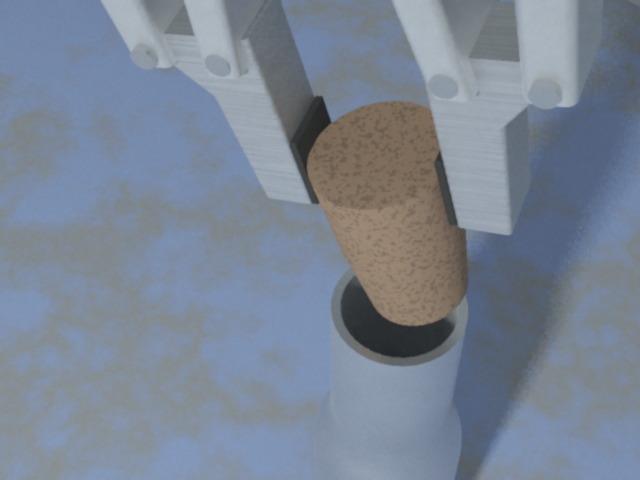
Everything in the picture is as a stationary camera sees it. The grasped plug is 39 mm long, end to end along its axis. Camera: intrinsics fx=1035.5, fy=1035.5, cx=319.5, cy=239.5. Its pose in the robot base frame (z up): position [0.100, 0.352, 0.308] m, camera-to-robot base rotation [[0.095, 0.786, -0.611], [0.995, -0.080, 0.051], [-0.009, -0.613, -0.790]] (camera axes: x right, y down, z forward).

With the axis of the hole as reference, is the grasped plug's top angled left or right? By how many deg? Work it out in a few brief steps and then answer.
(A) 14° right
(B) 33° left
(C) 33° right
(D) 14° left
Tip at [418, 284]
30 mm back along its center line: [389, 187]
If it were straight, that would be at [429, 189]
The difference has a component of 40.4 px left
At about 5.48 px/mm, that's 40.4 / 5.48 = 7.4 mm
Its top leans asin(7.4 / 30) = 14° that way, so its tip points right
=> D
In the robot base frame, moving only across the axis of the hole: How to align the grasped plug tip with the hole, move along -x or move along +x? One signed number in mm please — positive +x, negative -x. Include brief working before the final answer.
Move right ≈ -3.5 mm, along [0.23, 0.97, 0.00]
Move to the far side ≈ 1.3 mm, along [-0.97, 0.23, 0.00]
x: -3.5 × 0.23 + 1.3 × -0.97 = -2.1 mm
=> -2.1
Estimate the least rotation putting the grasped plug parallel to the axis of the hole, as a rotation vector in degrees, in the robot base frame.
[-14, 4, 0]
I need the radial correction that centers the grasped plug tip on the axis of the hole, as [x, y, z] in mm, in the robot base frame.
[-2.1, -3.1, 0.0]
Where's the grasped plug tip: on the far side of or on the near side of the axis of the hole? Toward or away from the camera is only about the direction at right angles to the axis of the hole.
Near side
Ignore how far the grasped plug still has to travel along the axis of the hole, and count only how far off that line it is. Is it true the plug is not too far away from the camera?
Yes
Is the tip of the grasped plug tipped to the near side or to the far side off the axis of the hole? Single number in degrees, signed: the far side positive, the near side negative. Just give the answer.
0
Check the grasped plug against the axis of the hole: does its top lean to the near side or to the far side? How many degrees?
0°
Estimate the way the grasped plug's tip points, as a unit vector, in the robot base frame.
[0.06, 0.24, -0.97]
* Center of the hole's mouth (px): [399, 307]
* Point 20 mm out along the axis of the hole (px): [404, 250]
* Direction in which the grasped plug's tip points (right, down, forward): [0.25, 0.63, 0.74]
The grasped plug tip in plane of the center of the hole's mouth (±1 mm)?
No
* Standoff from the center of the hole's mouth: 11.0 mm
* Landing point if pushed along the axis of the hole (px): [415, 314]
